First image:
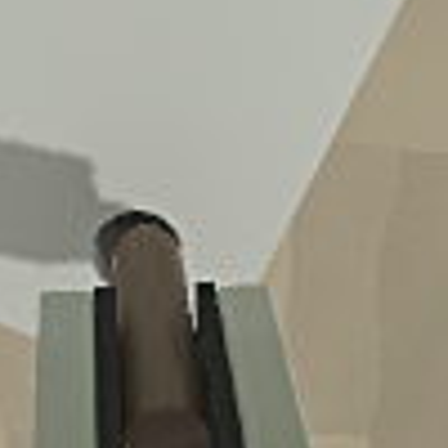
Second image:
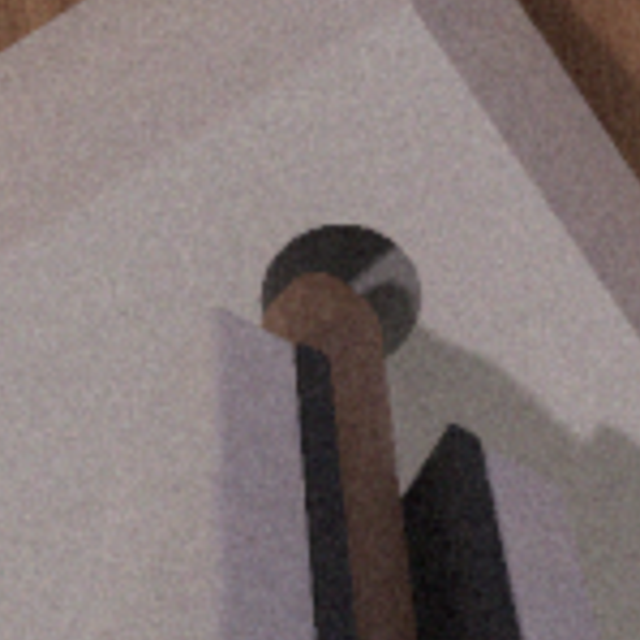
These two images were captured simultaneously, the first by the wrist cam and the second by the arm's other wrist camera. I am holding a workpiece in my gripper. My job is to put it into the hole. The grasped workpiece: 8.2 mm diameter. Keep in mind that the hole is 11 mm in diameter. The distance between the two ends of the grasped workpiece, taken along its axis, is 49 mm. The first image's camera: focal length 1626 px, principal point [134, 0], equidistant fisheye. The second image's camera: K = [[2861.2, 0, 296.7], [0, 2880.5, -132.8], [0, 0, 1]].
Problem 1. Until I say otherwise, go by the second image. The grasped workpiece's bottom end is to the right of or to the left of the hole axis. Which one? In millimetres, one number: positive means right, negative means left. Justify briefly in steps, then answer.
Leading end at [317, 307], hole at [341, 297]
Gap along the axis ≈ 0.2 mm
Pushed straight in, it lands at [317, 306]
Its miss has a component of 24.0 px left
Scale that way ≈ 14.72 px/mm
Offset = 24.0 / 14.72 = 1.6 mm
=> -1.6
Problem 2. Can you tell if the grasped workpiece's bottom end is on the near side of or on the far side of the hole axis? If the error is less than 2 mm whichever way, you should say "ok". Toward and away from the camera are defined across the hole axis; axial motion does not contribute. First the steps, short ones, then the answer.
The second image: leading end at [317, 307], hole at [341, 297]
The first image: leading end at [145, 243], hole at [137, 253]
Let g be the gap along the axis, d the offset away from the second image's camera, and s the offset to the right in the second image
s ≈ -1.6 mm
In the second image it looks 0.6 mm out along the axis: 0.45 g + 0.9 d + 0.01 s = 0.6
In the first image it looks -1.1 mm out along the axis: 0.36 g - 0.82 d + 0.45 s = -1.1
Solving: g = 0.2 mm, d = 0.6 mm
=> ok
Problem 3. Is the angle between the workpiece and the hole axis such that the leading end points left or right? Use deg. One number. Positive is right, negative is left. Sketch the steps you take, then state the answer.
Leading end at [317, 307]
10 mm back along its center line: [322, 373]
If it were straight, that would be at [319, 378]
The difference has a component of 3.0 px right
At about 15.49 px/mm, that's 3.0 / 15.49 = 0.2 mm
Its rear end leans asin(0.2 / 10) = 1° that way, so its leading end points left
=> -1
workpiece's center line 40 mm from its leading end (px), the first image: [162, 400]
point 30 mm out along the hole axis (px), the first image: [146, 356]
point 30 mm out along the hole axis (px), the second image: [351, 532]
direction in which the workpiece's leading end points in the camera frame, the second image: [-0.02, -0.28, 0.96]
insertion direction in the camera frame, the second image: [0.00, -0.31, 0.95]
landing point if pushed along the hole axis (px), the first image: [145, 242]
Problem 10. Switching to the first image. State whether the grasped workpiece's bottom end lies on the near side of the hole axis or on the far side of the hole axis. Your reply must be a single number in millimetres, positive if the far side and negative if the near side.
-1.3
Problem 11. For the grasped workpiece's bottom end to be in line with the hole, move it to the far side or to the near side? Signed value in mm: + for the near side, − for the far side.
-1.3
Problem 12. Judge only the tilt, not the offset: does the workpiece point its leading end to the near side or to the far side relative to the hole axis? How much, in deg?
near side, 2°
